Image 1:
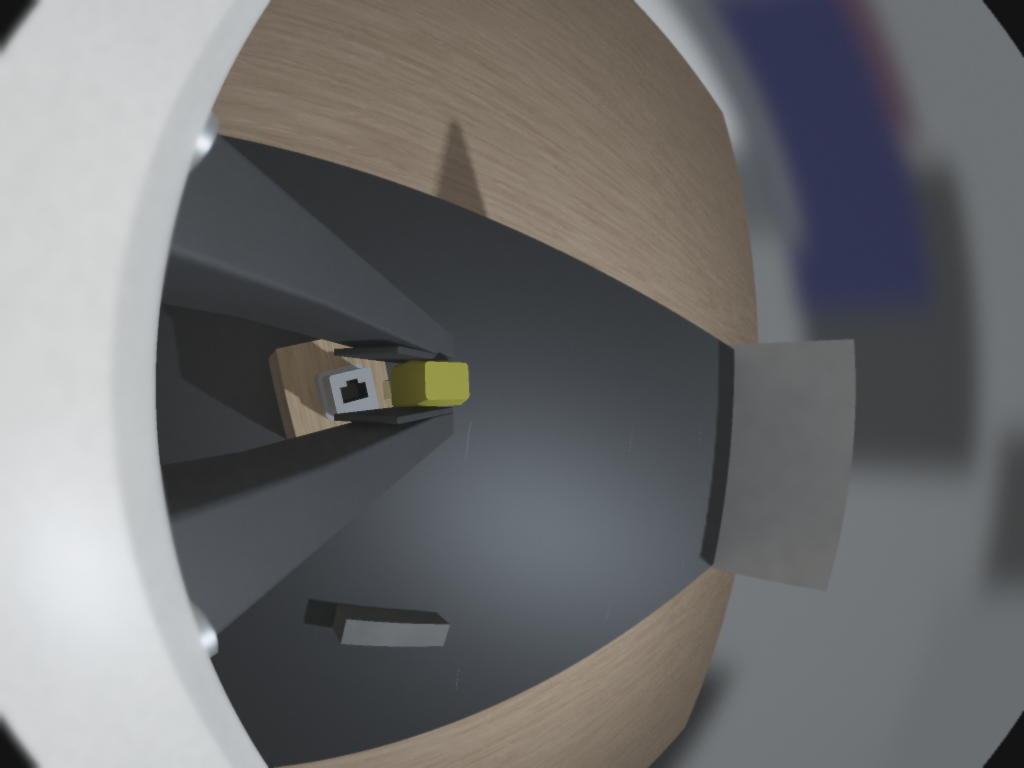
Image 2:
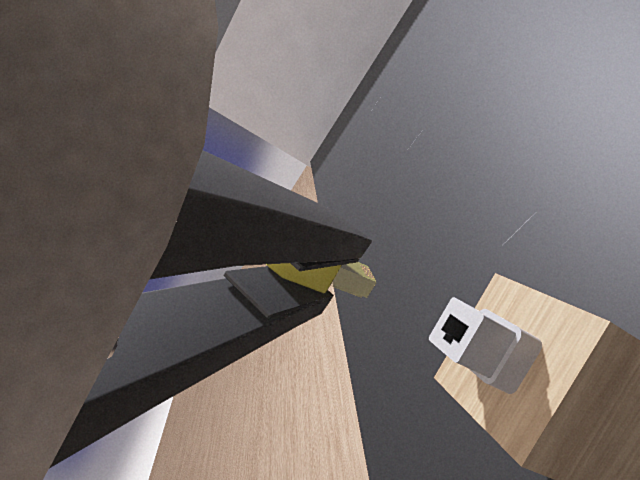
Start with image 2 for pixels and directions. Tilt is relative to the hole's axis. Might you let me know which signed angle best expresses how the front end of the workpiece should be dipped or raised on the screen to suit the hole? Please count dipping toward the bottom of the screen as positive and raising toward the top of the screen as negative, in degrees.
+5°
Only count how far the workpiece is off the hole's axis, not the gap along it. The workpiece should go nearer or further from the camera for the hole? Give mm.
Nearer, 5.9 mm.
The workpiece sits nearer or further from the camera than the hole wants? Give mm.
Further, 5.9 mm.
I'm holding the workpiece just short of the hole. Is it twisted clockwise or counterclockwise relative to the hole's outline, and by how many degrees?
Clockwise, 13 degrees.
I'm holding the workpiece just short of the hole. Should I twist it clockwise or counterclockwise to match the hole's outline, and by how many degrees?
Counterclockwise, 13 degrees.
